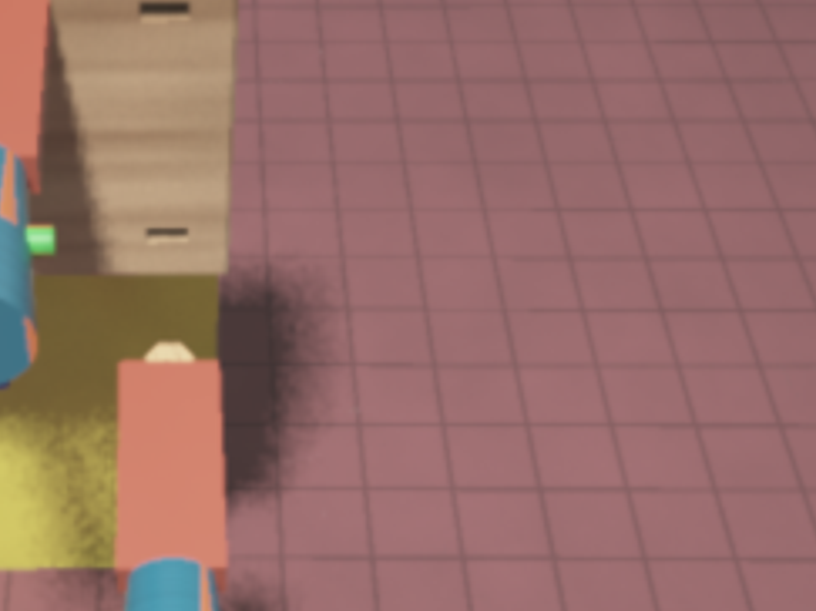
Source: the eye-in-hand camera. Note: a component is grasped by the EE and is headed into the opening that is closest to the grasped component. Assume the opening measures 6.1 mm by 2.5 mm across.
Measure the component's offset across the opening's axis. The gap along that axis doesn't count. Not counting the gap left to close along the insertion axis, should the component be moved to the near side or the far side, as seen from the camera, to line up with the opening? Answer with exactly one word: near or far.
far
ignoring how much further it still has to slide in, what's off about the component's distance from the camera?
it's too close
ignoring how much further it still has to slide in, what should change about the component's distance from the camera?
make it farther
